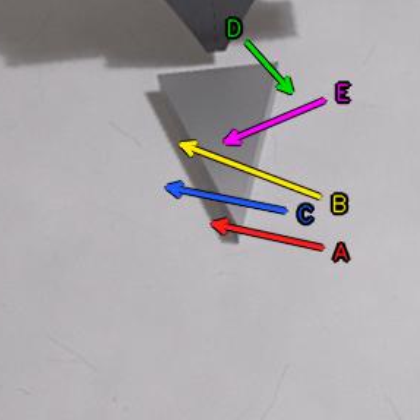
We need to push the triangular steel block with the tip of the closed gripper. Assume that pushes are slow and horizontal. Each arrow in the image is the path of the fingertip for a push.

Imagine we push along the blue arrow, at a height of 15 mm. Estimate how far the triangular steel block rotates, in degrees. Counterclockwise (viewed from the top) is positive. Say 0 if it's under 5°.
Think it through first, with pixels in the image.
The push goes from (284, 210) to (168, 187).
In the image, it goes mostly left.
The center of mass is at (224, 128). Projected to the push's height, it's at (224, 123).
The push's line passes below the center of mass.
Pushing left, below the center of mass, turns it clockwise.
Answer: -44
